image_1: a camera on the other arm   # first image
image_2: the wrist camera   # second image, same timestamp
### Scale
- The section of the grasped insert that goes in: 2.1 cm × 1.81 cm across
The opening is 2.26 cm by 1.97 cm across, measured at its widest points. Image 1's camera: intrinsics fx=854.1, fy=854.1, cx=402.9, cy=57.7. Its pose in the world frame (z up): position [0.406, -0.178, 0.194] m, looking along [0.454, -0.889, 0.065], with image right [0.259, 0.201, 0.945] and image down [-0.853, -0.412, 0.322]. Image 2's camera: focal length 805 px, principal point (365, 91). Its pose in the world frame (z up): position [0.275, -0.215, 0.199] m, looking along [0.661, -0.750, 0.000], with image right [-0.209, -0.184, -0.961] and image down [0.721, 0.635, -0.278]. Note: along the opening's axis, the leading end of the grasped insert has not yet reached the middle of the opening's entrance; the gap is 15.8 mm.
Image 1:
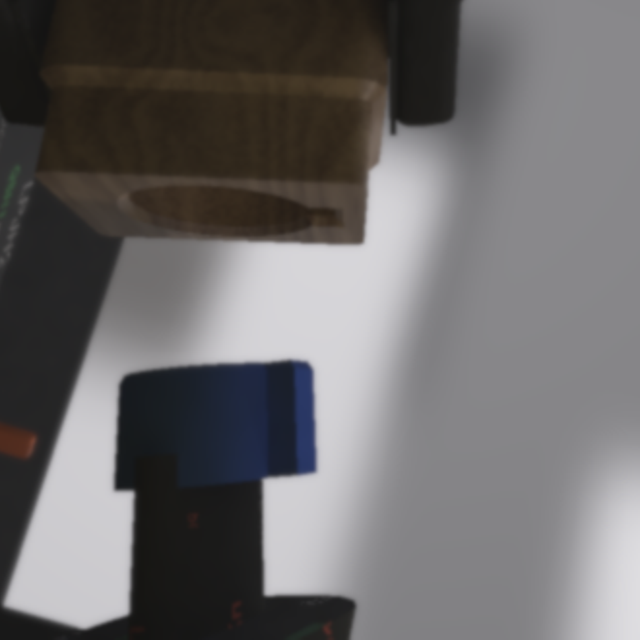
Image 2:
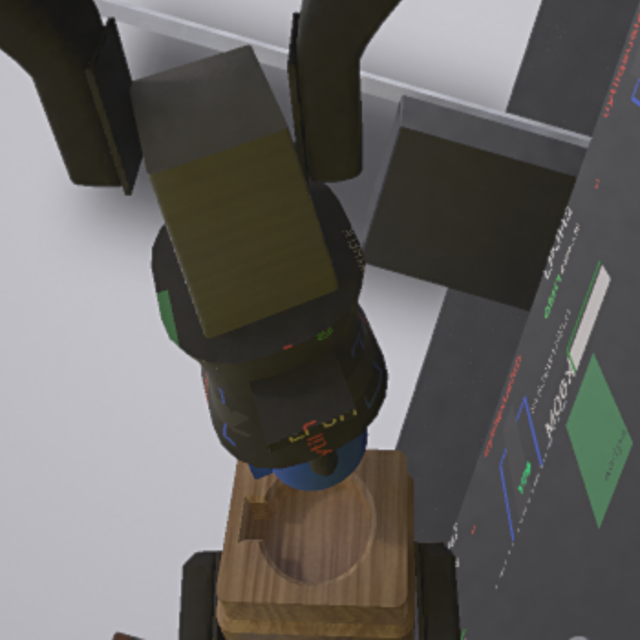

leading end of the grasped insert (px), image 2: (317, 441)
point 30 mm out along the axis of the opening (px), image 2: (303, 439)
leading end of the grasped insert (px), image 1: (205, 371)
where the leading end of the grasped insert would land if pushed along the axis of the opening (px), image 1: (221, 228)
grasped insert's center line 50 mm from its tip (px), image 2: (255, 256)
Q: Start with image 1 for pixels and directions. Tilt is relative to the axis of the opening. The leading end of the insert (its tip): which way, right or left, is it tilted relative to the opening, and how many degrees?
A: Left, 6°
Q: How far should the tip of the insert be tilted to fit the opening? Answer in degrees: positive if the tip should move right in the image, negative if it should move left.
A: +6°
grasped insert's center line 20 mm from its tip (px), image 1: (202, 582)
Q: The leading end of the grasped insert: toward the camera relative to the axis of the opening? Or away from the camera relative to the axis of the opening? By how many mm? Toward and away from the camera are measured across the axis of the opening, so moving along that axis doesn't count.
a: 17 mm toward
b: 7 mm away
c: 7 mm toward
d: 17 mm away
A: b
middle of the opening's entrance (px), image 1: (219, 213)
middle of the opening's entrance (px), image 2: (316, 520)
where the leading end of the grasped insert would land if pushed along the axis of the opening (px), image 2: (323, 482)
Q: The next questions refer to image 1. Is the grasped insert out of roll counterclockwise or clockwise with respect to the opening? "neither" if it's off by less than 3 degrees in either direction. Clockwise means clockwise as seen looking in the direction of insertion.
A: counterclockwise
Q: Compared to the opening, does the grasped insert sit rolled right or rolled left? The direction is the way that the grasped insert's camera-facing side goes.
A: left
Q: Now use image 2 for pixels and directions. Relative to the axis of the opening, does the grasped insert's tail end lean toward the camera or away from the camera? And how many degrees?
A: away, 2 degrees
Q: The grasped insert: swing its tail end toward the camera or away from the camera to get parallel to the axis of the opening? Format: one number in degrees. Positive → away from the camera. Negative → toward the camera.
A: -2
